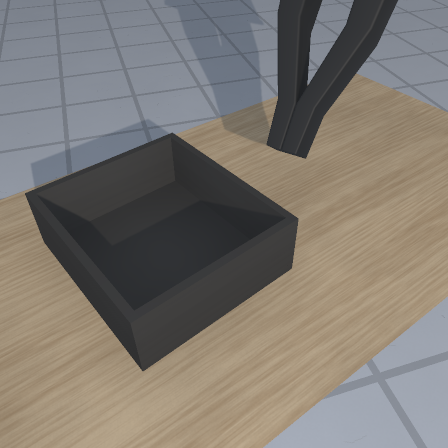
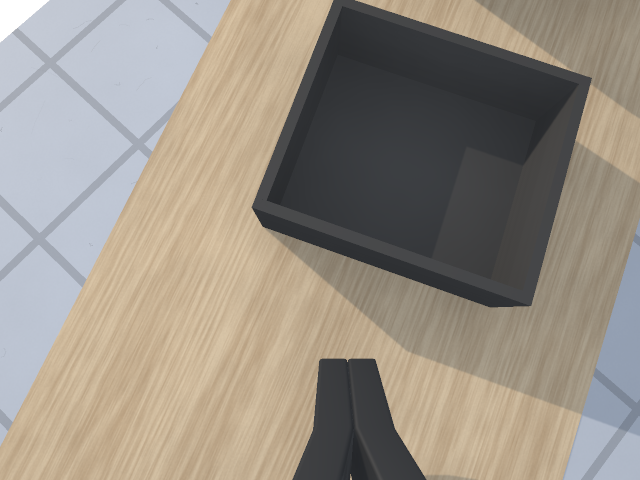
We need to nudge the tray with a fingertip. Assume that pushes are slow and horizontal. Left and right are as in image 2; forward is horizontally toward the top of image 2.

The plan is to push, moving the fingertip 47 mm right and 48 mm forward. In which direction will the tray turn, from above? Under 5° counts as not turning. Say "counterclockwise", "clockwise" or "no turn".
counterclockwise

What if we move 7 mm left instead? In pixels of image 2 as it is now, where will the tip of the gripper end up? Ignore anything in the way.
[324, 384]

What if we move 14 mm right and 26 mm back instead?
[388, 465]
